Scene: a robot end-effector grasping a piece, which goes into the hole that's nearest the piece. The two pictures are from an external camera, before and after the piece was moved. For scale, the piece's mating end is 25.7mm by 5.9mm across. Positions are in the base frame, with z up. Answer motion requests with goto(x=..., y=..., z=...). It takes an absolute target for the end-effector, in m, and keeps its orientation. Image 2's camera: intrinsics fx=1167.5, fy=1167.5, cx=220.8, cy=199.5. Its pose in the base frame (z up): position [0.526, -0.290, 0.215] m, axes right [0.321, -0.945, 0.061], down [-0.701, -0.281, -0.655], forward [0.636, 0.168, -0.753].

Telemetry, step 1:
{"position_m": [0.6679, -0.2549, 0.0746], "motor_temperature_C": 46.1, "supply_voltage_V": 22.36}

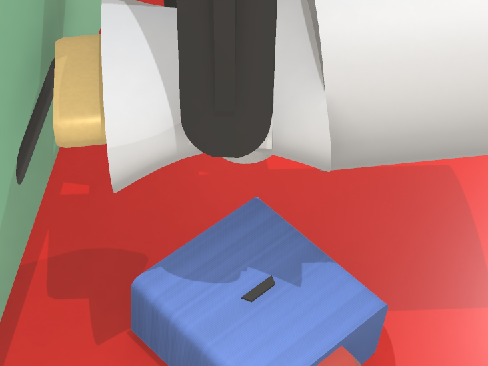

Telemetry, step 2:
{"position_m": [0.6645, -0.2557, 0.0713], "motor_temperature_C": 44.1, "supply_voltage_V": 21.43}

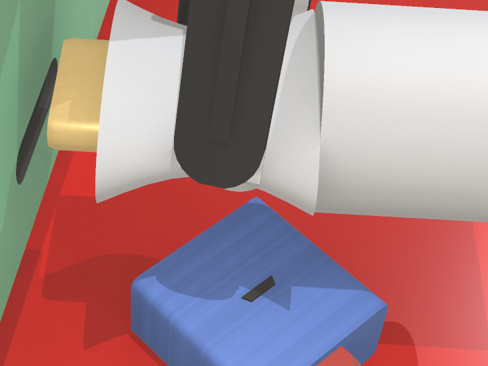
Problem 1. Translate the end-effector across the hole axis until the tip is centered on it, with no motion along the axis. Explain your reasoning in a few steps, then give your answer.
Now at [0.6645, -0.2557, 0.0713]
Move by [-0.0005, -0.0001, -0.0068]
x: 0.6645 - 0.0005 = 0.6640
y: -0.2557 - 0.0001 = -0.2558
z: 0.0713 - 0.0068 = 0.0645
Answer: goto(x=0.6640, y=-0.2558, z=0.0645)

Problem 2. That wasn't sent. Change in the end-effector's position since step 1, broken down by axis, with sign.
[-0.0034, -0.0008, -0.0033]
